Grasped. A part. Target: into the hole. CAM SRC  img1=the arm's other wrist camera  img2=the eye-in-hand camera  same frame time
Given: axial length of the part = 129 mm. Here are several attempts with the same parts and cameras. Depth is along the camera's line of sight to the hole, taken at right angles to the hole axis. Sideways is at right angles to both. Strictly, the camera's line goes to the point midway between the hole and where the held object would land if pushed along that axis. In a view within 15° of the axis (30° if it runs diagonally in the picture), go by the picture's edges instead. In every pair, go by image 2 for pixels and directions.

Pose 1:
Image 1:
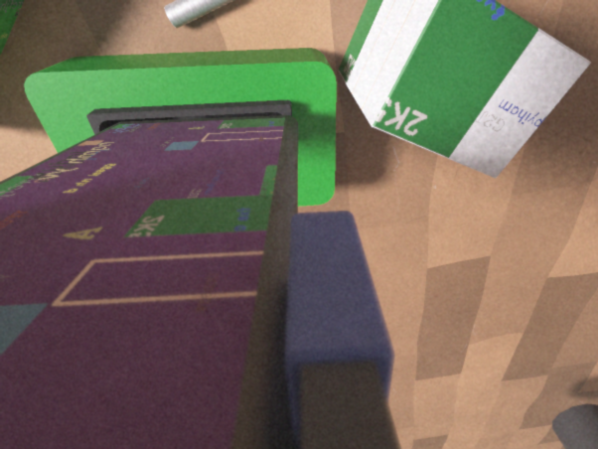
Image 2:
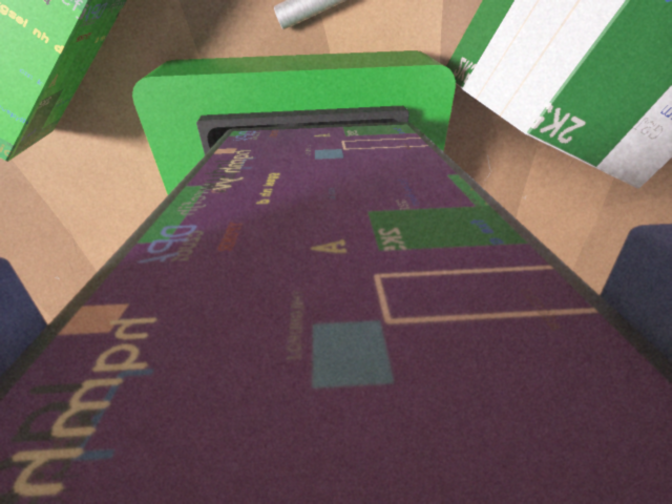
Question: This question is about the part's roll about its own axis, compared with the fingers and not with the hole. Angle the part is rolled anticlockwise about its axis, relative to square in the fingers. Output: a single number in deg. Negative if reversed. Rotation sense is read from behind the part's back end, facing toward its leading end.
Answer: 0
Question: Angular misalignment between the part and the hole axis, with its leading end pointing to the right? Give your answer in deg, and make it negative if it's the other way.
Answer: 2
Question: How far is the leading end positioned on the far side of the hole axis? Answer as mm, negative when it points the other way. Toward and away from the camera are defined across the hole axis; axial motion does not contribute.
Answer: 0
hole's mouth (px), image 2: [306, 137]
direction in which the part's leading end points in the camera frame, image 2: [-0.05, -0.52, 0.85]

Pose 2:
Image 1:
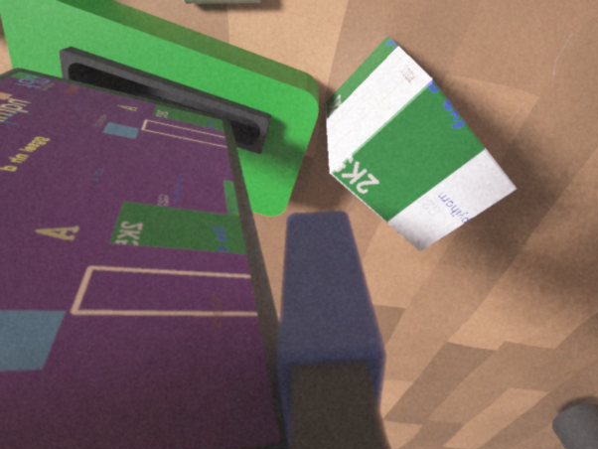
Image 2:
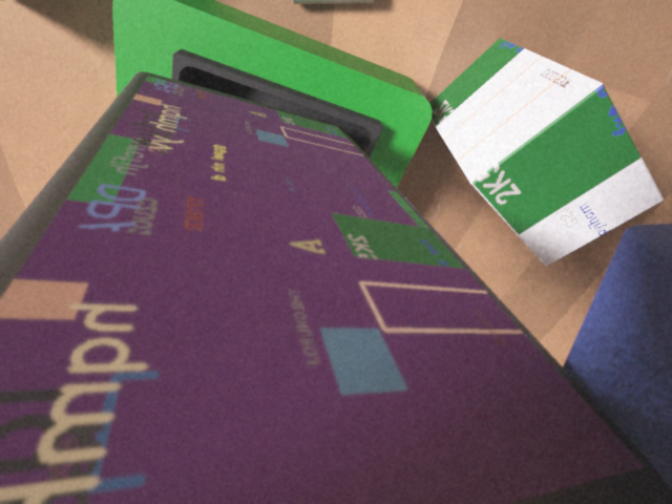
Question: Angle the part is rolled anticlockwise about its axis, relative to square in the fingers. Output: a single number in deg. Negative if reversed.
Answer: -20
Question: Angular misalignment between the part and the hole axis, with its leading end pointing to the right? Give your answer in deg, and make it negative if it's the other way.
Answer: -13
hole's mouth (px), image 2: [279, 113]
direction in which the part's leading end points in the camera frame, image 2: [-0.28, -0.58, 0.77]

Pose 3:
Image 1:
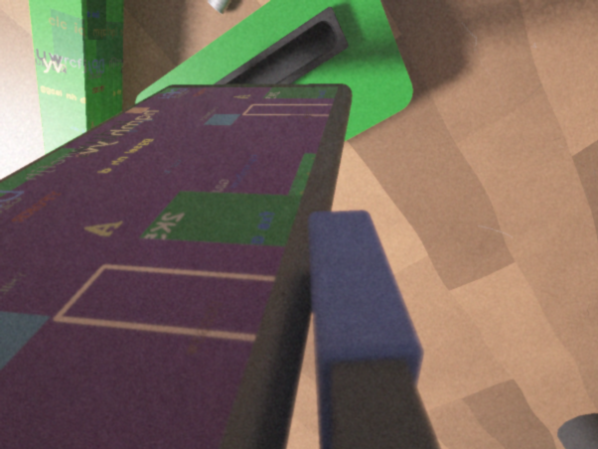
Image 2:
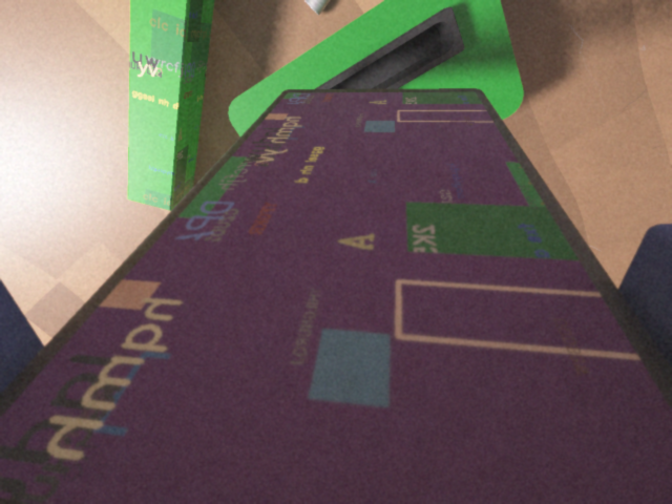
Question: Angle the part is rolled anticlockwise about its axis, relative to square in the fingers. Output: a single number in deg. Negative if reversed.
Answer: 1
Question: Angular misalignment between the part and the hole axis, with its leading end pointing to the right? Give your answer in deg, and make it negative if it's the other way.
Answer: 8
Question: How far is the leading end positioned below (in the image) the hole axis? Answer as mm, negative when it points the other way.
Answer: 4
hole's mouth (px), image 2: [367, 83]
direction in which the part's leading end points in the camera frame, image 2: [0.14, -0.62, 0.77]

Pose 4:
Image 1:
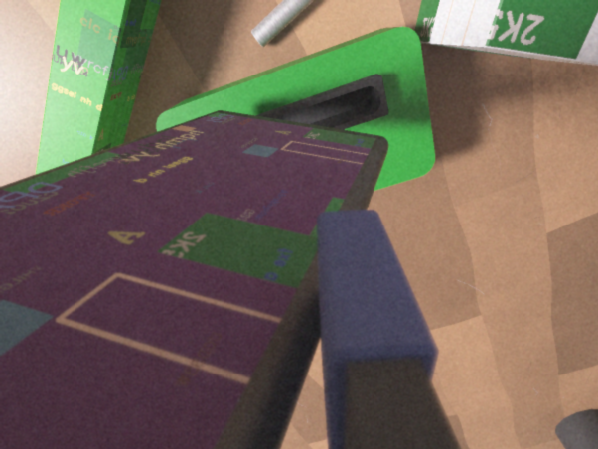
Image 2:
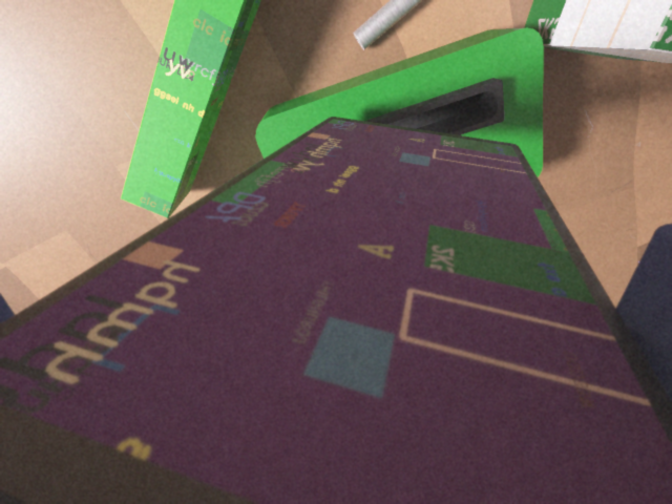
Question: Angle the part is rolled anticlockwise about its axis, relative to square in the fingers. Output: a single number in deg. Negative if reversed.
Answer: -7
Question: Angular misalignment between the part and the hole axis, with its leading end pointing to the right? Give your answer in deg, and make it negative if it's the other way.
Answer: 19
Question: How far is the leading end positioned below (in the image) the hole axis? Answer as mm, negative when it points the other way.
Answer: 0
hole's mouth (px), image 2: [407, 132]
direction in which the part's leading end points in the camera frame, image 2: [0.28, -0.50, 0.82]
